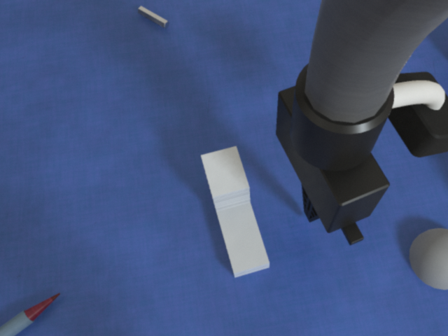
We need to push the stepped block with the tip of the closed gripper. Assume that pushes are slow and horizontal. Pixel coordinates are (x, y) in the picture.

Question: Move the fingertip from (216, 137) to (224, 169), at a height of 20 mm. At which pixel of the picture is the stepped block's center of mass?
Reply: (231, 201)

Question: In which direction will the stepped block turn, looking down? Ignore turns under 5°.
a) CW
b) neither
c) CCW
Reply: b
